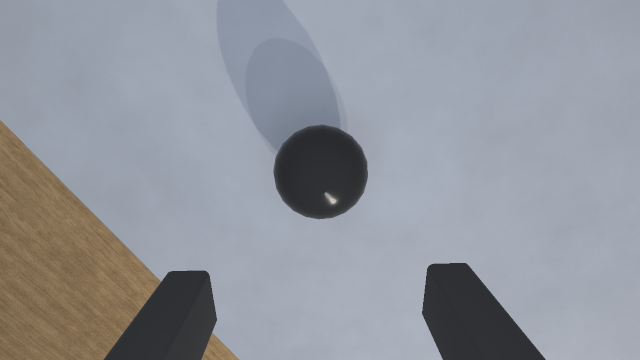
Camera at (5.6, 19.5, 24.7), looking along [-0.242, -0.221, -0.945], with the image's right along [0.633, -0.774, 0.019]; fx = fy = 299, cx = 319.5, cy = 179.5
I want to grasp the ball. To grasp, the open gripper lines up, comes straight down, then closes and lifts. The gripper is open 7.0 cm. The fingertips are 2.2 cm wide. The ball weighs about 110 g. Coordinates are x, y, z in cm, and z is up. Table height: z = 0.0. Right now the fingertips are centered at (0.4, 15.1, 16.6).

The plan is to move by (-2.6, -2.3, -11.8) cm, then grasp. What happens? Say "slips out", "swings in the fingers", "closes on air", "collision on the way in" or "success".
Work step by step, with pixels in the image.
Open fingertips: (271, 224) and (365, 221)
Their height above the table: 4.8 cm
Way in: clear.
The fingers overlap it by 1.1 cm from their tips.
They meet a corner or a slope.
That's too steep for friction to hold.
Answer: slips out
